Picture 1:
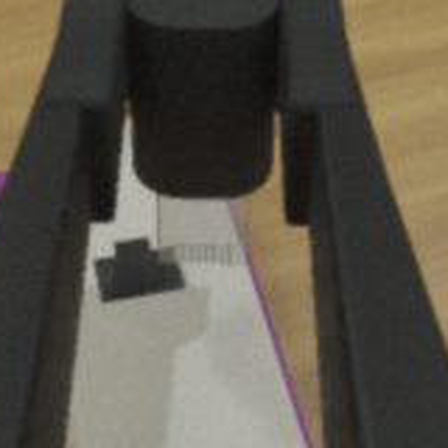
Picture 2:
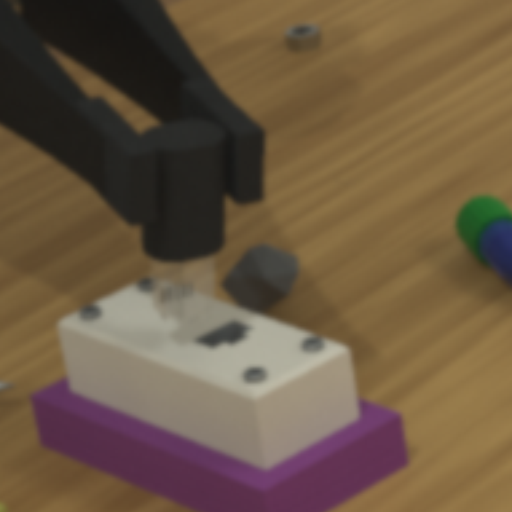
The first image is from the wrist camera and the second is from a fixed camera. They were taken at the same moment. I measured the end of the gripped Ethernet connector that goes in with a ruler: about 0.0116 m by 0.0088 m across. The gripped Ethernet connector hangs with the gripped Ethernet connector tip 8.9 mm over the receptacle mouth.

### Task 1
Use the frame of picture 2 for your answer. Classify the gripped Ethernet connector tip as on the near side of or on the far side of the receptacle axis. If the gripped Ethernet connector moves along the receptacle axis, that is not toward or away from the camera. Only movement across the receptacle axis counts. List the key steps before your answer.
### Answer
Picture 2: leading end at (183, 308), receptacle at (223, 334)
Picture 1: leading end at (202, 245), receptacle at (139, 274)
Let g be the gap along the axis, d the offset away from picture 2's camera, and s the offset to the right in picture 2
s ≈ -7.5 mm
In picture 2 it looks 7.0 mm out along the axis: 0.9 g + 0.43 d = 7.0
In picture 1 it looks 4.7 mm out along the axis: 0.53 g - 0.81 d + 0.25 s = 4.7
Solving: g = 8.9 mm, d = -2.3 mm
Final answer: near side
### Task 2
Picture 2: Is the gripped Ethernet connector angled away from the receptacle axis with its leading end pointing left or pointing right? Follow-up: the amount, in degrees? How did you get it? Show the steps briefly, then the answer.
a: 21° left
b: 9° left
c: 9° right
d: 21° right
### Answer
Leading end at (183, 308)
30 mm back along its center line: (183, 185)
If it were straight, that would be at (161, 183)
The difference has a component of 21.3 px right
At about 4.78 px/mm, that's 21.3 / 4.78 = 4.5 mm
Its rear end leans asin(4.5 / 30) = 9° that way, so its leading end points left
Final answer: b
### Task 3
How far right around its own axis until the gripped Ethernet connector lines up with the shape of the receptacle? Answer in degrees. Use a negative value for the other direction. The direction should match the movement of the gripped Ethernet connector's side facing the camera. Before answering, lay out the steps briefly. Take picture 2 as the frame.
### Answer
Across its leading end, its midline runs from (158, 313) to (207, 303)
Matched to the receptacle, that would run from (162, 316) to (203, 299)
So it's rolled about 16° left
Final answer: 16
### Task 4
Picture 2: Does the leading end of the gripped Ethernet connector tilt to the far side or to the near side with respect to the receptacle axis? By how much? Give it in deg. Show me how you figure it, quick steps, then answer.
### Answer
If it were straight, the gripped Ethernet connector would be seen about 65° from end-on
It's seen about 60° from end-on
Its rear end leans 65 - 60 = 5° to the near side, so its leading end points to the far side
Final answer: far side, 5°
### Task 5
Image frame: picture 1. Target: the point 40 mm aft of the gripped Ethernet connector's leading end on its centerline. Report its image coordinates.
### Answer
(203, 7)
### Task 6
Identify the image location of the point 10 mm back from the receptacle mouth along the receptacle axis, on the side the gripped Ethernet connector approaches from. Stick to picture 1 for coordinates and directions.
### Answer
(144, 232)
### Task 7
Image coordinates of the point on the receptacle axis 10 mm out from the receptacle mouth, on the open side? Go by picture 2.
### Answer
(216, 293)
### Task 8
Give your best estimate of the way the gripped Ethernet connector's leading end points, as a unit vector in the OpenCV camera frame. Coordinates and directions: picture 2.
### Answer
[-0.11, 0.85, 0.51]
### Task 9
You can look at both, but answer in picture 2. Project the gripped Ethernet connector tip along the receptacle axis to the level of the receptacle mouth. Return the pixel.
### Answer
(189, 344)
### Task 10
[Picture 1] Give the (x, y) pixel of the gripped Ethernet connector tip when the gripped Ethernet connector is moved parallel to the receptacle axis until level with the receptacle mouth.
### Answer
(195, 281)
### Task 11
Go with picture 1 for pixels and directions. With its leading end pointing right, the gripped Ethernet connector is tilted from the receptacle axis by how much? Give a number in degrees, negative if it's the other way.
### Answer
7
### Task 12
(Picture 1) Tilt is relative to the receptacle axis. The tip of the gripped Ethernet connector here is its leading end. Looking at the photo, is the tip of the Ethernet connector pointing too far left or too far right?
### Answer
It's pointing too far right.
